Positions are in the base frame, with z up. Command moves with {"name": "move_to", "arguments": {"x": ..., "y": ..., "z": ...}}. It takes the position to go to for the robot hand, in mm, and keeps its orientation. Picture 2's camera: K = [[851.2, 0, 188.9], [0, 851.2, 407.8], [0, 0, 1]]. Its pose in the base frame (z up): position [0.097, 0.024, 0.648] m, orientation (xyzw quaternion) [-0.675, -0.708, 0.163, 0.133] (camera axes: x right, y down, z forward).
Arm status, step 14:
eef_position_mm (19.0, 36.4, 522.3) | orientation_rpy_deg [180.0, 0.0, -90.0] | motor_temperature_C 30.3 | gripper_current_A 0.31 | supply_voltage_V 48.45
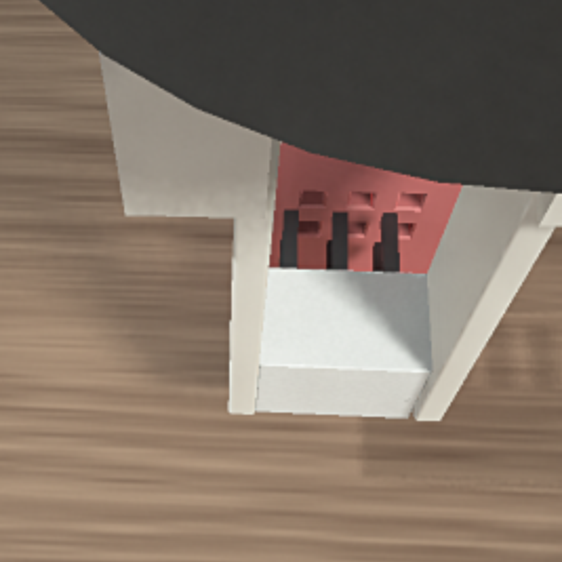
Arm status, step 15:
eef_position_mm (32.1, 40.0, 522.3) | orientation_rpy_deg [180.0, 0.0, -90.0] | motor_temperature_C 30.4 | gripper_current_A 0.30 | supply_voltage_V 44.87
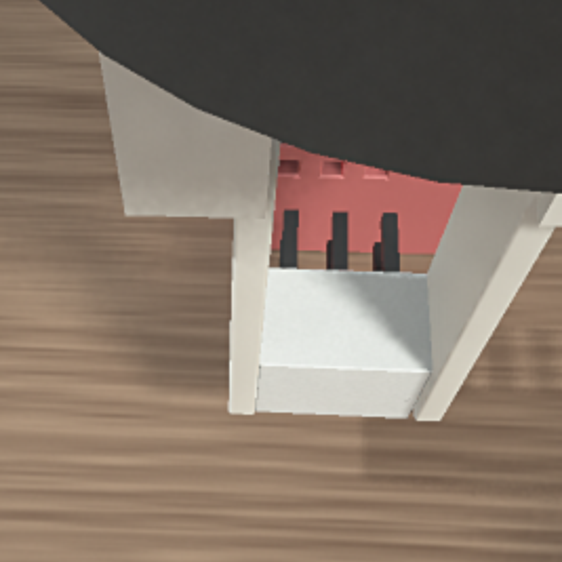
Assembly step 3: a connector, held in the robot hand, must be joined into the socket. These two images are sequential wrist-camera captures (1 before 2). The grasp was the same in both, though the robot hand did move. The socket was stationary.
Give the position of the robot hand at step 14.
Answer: (19.0, 36.4, 522.3)

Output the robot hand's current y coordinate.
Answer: 40.0 mm
